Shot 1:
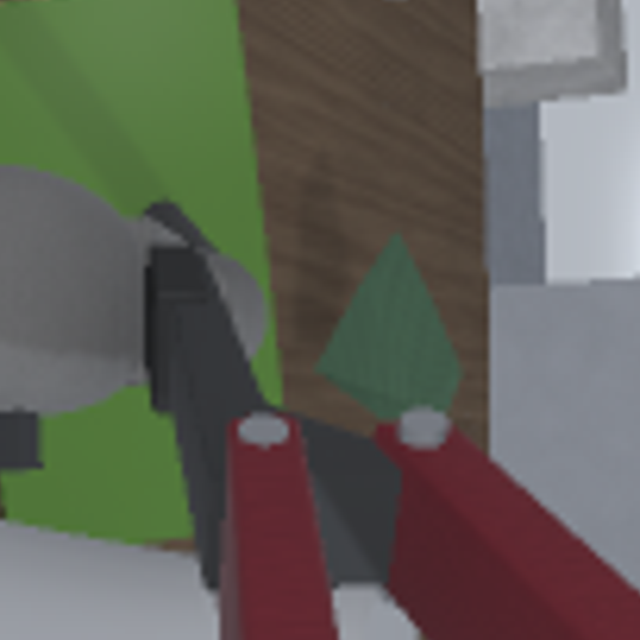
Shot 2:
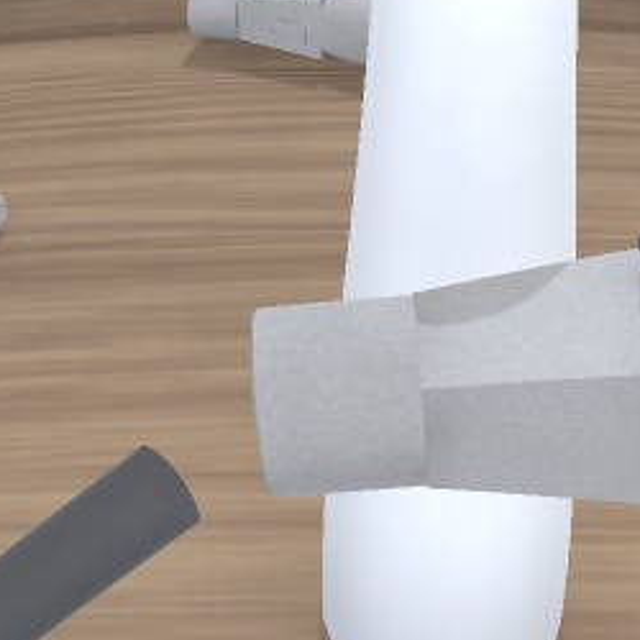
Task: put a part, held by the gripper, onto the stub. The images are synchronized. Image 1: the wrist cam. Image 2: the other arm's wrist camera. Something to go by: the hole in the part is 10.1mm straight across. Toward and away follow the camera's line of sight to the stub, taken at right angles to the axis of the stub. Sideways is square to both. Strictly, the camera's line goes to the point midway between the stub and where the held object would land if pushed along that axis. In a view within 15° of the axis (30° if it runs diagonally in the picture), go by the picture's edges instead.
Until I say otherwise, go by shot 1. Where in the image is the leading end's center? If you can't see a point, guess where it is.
(206, 317)
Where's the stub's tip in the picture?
(202, 281)
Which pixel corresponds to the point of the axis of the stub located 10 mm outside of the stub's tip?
(210, 292)
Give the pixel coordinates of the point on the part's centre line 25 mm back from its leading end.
(141, 311)
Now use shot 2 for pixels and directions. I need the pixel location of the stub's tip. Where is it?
(169, 484)
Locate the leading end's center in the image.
(263, 403)
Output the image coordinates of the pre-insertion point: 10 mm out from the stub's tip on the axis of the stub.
(246, 428)
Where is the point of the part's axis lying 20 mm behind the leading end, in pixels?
(458, 387)
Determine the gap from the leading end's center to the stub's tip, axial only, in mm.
12.2
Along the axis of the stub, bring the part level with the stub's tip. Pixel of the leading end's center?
(170, 471)
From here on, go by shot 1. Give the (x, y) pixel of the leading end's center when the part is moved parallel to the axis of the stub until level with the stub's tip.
(196, 302)
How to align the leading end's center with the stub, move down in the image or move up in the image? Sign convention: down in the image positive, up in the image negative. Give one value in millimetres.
-3.4
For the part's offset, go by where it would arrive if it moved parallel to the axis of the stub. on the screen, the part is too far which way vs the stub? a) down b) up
a
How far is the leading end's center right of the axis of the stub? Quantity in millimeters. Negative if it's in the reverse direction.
-0.9
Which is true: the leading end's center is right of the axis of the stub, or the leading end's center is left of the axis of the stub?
Left
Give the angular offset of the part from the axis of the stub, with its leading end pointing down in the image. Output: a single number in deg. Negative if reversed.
12
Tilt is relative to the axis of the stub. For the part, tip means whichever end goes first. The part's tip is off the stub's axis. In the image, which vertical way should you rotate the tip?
Up
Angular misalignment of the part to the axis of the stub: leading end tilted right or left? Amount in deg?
28° right
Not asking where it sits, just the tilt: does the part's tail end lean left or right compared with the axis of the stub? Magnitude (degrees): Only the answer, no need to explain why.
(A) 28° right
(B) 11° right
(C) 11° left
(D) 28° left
D
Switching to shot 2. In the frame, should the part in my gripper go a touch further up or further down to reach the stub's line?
down
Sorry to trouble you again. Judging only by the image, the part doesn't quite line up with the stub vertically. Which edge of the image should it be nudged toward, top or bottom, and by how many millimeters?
Bottom, 1.1 mm
